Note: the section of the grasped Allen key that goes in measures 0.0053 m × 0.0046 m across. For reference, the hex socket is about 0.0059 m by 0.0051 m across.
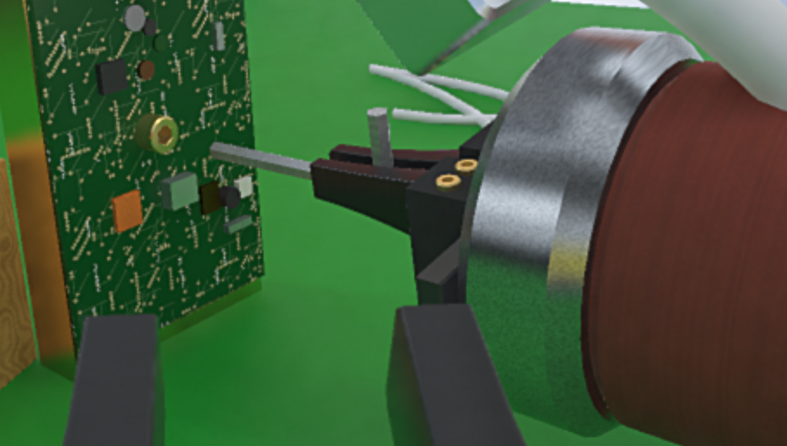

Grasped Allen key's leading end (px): [215, 150]
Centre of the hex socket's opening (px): [165, 135]
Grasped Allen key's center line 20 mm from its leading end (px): [267, 161]
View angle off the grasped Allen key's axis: 48°
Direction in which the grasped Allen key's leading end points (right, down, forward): [-0.72, -0.17, 0.67]
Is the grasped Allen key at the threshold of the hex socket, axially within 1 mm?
No
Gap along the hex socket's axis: 10.3 mm
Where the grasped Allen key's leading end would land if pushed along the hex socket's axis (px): [191, 144]
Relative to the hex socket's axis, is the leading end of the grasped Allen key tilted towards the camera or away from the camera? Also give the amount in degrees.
2° towards
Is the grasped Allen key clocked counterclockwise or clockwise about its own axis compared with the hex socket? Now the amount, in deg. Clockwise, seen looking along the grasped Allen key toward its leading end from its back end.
Unclear from this view: probably between 9° clockwise and 21° counterclockwise. I'd look again from closer, or from another side.
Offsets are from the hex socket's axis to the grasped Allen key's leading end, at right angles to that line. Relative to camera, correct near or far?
Near
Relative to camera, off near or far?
Far
